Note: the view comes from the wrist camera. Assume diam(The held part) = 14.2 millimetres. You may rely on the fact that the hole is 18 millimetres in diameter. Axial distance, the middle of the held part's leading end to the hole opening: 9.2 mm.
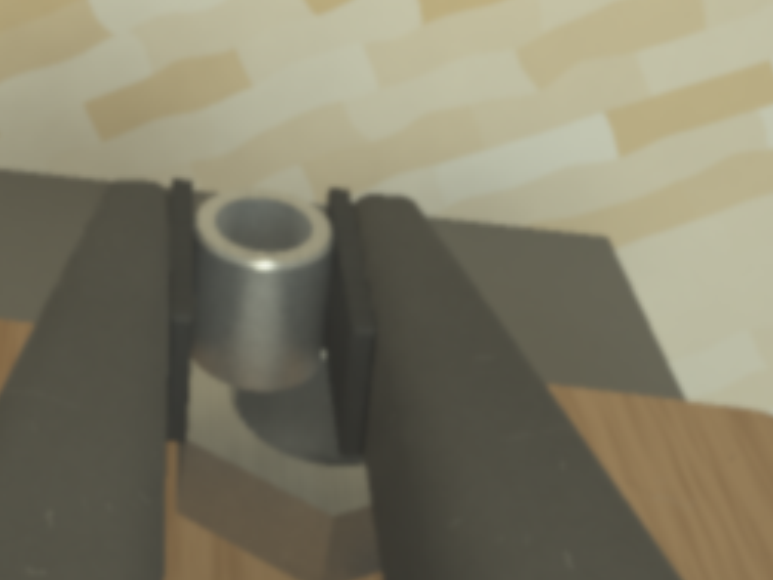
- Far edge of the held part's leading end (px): (262, 305)
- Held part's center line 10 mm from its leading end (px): (260, 265)
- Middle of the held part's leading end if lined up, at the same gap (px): (330, 332)
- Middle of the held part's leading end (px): (254, 345)
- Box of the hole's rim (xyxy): [237, 349, 402, 460]
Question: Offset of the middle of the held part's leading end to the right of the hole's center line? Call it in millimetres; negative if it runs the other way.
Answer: -7.6
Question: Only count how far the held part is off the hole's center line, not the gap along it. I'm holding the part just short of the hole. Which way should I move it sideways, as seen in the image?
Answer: Right.
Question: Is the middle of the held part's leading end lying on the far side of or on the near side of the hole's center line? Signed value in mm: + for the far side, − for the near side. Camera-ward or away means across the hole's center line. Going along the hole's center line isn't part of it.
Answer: -5.0
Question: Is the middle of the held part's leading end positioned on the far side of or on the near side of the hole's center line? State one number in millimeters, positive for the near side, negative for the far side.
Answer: 5.0
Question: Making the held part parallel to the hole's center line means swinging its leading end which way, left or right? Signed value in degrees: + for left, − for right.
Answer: 3
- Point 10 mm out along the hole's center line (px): (331, 326)
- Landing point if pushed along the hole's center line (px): (243, 415)
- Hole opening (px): (318, 402)
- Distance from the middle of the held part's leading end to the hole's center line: 9.2 mm
